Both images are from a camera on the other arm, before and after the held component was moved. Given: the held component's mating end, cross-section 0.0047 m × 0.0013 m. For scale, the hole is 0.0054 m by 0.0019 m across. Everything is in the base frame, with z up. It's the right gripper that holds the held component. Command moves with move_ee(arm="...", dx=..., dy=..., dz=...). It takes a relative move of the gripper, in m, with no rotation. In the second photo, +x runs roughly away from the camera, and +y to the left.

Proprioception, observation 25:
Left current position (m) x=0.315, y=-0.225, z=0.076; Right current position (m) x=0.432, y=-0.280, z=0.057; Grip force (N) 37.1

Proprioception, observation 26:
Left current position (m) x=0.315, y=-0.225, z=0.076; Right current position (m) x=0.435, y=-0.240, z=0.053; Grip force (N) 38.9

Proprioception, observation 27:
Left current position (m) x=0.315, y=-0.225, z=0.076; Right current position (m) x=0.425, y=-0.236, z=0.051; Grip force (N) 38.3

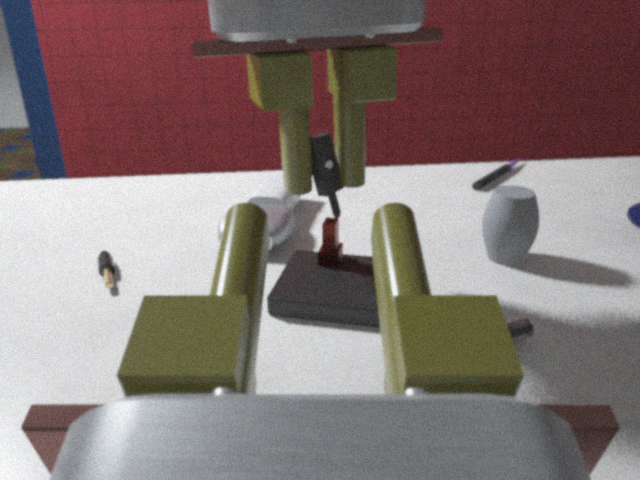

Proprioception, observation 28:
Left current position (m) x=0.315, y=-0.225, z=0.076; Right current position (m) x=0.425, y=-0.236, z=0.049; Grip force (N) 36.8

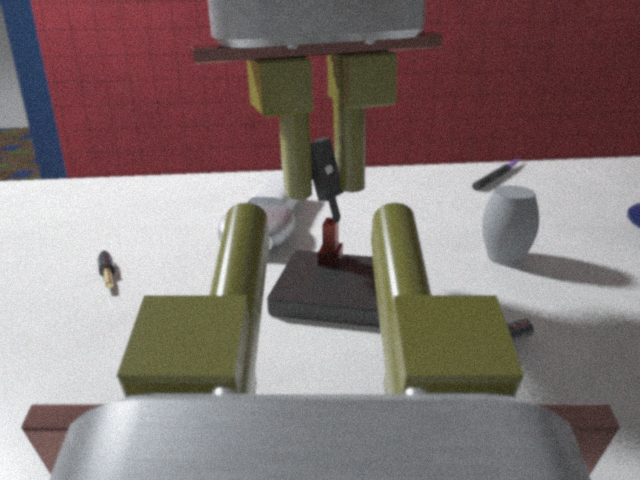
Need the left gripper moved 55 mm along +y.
move_ee(arm="left", dx=0.000, dy=0.055, dz=0.000)
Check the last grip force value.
36.8 N
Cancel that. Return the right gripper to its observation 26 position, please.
move_ee(arm="right", dx=0.010, dy=-0.004, dz=0.004)
